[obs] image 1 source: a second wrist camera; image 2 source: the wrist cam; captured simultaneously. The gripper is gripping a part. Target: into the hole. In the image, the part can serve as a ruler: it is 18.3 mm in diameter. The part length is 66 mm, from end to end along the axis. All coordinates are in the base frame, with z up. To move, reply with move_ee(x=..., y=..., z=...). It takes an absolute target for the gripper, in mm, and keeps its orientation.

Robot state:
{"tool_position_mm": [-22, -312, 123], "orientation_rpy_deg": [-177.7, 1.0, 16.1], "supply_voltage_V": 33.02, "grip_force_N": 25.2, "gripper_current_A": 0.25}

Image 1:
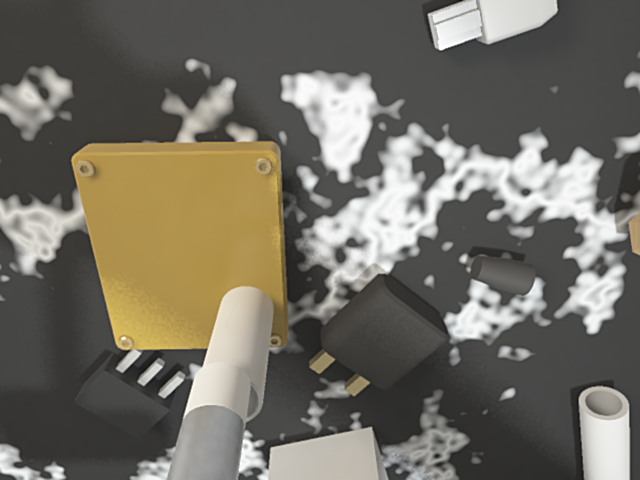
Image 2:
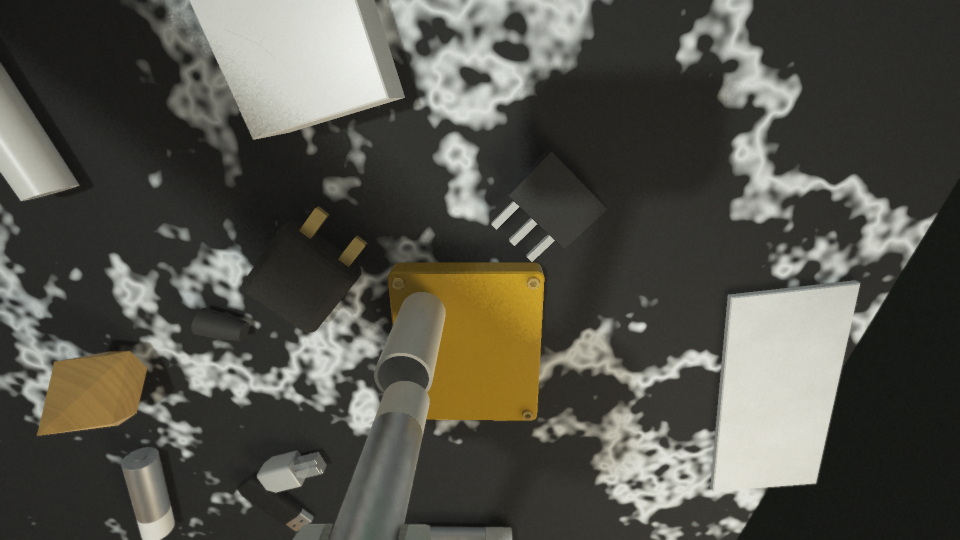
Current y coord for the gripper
-312 mm
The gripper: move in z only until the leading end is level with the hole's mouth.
move_ee(x=-22, y=-312, z=121)
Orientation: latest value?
[-177.7, 1.0, 16.1]
